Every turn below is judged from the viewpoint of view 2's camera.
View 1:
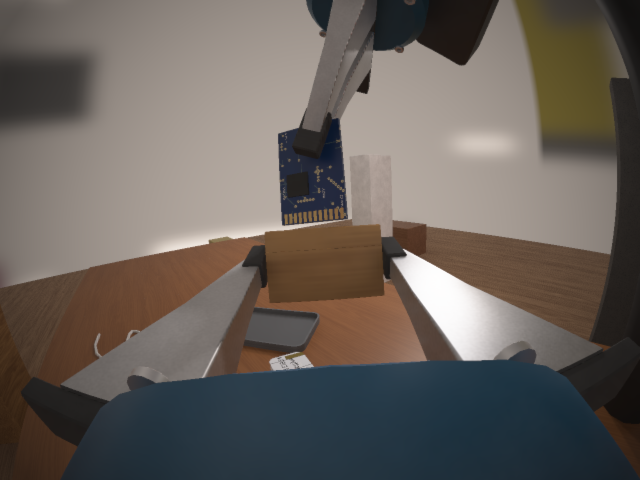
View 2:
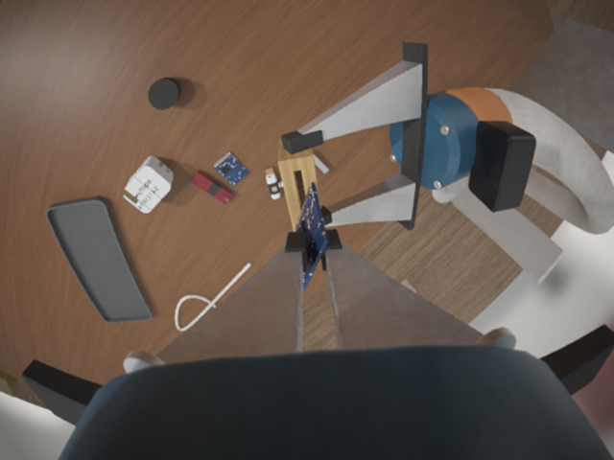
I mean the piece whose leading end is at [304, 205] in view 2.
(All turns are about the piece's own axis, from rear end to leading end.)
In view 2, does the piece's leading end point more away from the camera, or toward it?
away
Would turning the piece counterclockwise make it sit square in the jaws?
yes
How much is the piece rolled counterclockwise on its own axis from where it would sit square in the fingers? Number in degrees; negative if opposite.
-20
